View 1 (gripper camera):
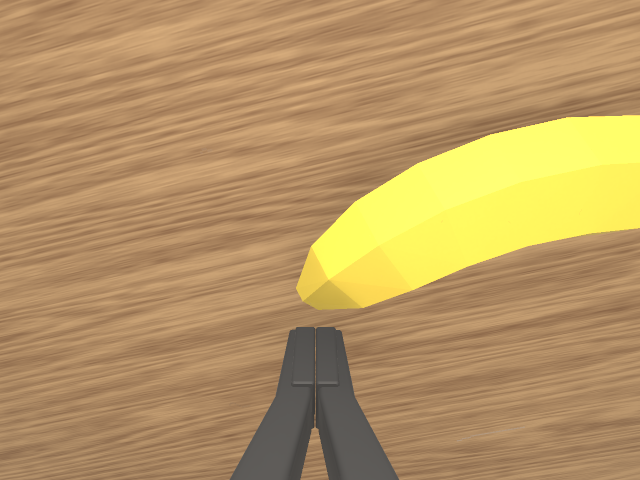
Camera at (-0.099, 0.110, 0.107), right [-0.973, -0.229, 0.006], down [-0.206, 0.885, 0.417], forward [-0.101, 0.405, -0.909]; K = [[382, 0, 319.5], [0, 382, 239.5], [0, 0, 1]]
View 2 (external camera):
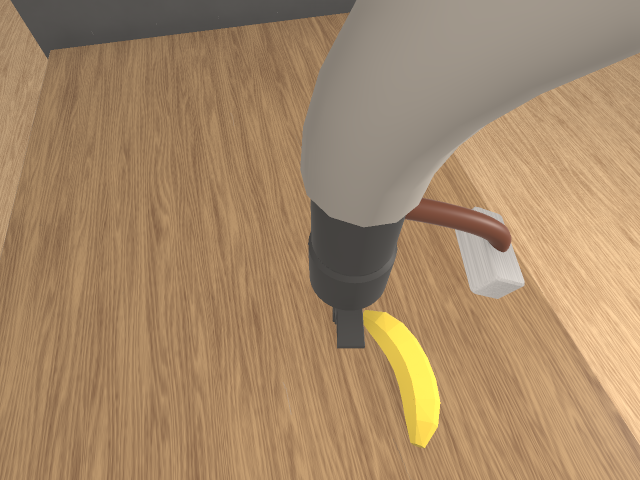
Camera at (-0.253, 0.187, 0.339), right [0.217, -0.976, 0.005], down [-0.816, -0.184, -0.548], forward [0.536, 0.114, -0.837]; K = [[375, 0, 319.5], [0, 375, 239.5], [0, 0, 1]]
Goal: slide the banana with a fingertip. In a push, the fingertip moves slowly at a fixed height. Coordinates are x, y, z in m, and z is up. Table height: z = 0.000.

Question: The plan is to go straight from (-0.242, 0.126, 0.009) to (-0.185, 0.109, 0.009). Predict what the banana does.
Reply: It slides, and turns counterclockwise by about 20° (seen from above).
